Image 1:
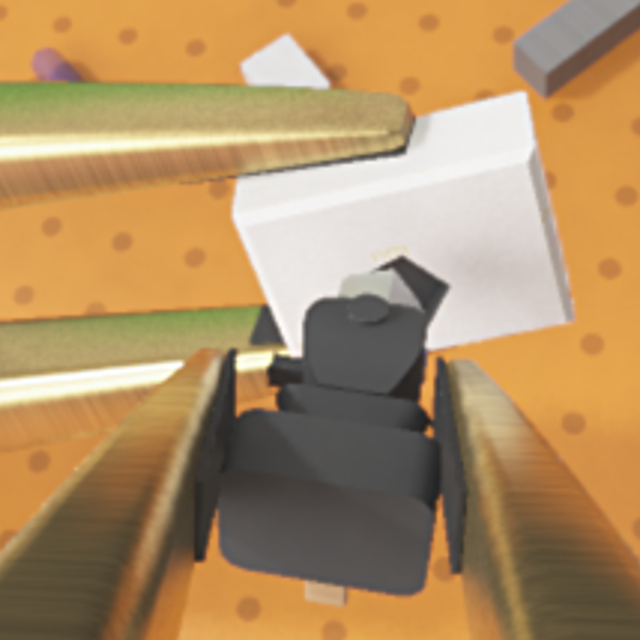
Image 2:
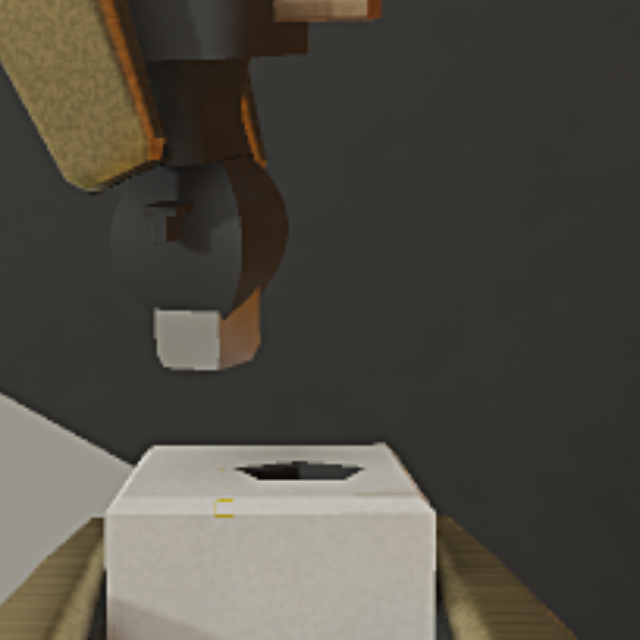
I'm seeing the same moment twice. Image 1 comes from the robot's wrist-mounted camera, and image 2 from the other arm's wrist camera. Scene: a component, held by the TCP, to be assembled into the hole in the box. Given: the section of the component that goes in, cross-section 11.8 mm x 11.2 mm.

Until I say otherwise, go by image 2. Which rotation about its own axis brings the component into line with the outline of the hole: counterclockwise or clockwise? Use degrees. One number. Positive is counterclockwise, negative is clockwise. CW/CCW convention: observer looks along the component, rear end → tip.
18

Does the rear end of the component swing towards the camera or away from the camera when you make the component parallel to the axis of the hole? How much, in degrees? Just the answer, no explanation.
9 degrees away

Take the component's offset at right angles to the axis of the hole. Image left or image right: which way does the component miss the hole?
Image left

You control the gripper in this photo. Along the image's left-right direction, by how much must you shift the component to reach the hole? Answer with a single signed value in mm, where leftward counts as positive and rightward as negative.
-10.7 mm
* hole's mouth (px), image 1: [399, 296]
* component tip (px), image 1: [379, 295]
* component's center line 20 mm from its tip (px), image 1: [355, 398]
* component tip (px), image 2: [204, 360]
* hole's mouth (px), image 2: [300, 470]
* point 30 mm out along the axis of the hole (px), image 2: [300, 200]
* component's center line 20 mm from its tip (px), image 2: [200, 178]
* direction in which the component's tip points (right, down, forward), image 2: [0.03, 0.95, 0.30]
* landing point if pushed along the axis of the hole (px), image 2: [205, 471]
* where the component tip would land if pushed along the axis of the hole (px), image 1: [379, 241]
